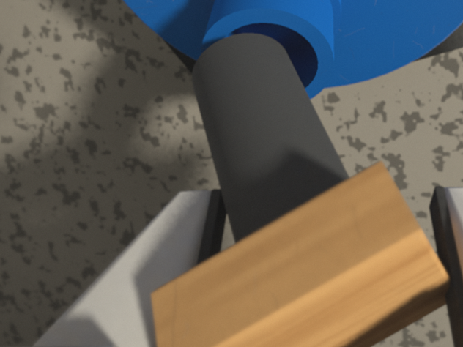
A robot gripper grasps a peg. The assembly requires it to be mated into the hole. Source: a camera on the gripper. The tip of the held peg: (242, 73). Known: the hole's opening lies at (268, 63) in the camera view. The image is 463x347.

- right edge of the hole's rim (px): (317, 71)
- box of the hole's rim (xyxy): [217, 22, 318, 98]
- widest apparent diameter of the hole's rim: 101 px
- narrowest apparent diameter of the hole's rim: 74 px
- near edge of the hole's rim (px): (275, 23)
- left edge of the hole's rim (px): (217, 54)
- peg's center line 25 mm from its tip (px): (278, 166)
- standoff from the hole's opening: 3.7 mm
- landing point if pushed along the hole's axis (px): (244, 61)
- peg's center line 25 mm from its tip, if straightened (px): (223, 175)

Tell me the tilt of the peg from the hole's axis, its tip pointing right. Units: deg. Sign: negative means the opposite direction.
-20
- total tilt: 21°
